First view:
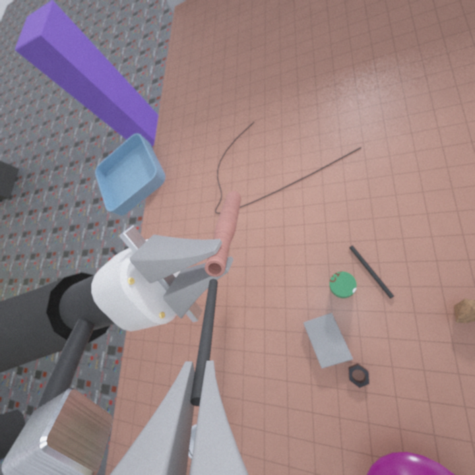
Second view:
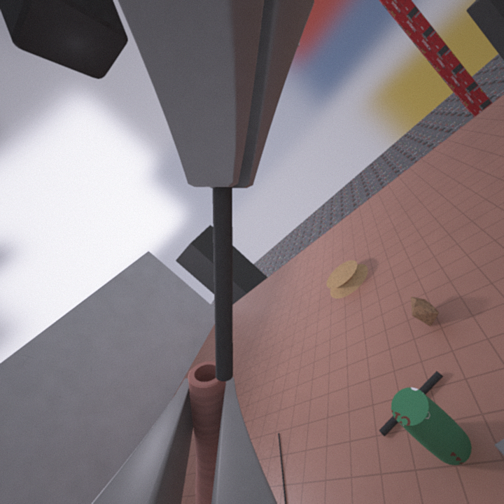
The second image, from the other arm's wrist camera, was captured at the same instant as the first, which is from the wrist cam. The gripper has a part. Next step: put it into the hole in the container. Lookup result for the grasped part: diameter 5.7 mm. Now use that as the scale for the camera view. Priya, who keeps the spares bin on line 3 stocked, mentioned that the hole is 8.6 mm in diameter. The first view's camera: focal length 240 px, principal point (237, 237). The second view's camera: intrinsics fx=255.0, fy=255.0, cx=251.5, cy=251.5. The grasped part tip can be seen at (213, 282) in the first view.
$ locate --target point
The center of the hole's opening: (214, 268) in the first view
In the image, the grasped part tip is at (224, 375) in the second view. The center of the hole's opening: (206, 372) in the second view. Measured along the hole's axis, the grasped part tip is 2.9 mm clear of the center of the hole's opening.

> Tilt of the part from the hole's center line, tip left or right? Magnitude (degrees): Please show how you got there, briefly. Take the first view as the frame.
Tip at (213, 282)
50 mm back along its center line: (204, 351)
If it were straight, that would be at (196, 350)
The difference has a component of 8.2 px right
At about 2.25 px/mm, that's 8.2 / 2.25 = 3.6 mm
Its tail end leans asin(3.6 / 50) = 4° that way, so its tip points left
=> 4° left
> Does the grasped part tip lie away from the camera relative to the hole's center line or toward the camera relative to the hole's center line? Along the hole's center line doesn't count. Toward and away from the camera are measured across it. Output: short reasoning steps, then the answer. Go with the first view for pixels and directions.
The first view: tip at (213, 282), hole at (214, 268)
The second view: tip at (224, 375), hole at (206, 372)
Let g be the gap along the axis, d the offset away from the first view's camera, and s the offset to the right in the first view
s ≈ 1.4 mm
In the first view it looks 8.5 mm out along the axis: 0.57 g + 0.82 d - 0.01 s = 8.5
In the second view it looks -1.8 mm out along the axis: 0.77 g - 0.54 d + 0.34 s = -1.8
Solving: g = 2.9 mm, d = 8.4 mm
=> Away
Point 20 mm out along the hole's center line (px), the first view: (209, 289)
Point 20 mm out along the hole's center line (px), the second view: (202, 321)
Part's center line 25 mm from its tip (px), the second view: (223, 304)
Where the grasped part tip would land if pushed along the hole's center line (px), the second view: (224, 382)
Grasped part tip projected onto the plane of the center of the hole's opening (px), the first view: (214, 279)
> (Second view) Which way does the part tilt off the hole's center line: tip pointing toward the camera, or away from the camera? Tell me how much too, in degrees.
3° toward
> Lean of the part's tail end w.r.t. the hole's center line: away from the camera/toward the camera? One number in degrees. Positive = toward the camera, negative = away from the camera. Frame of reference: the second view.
-3
